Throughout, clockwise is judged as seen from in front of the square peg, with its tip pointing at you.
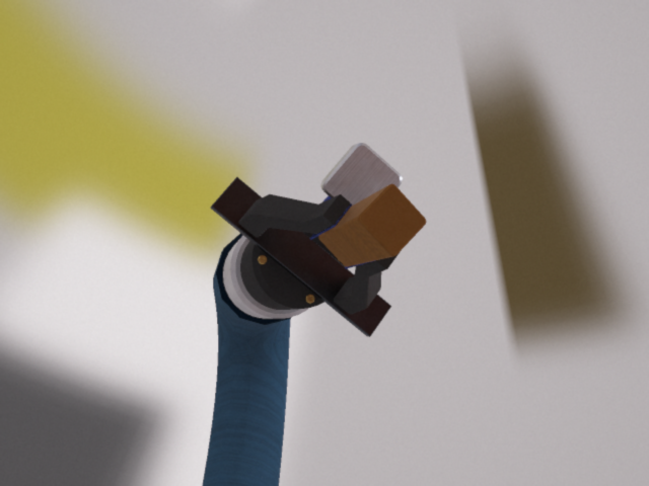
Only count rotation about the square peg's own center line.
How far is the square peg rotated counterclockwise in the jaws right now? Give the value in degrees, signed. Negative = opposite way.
-6.8
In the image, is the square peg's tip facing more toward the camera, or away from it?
Toward
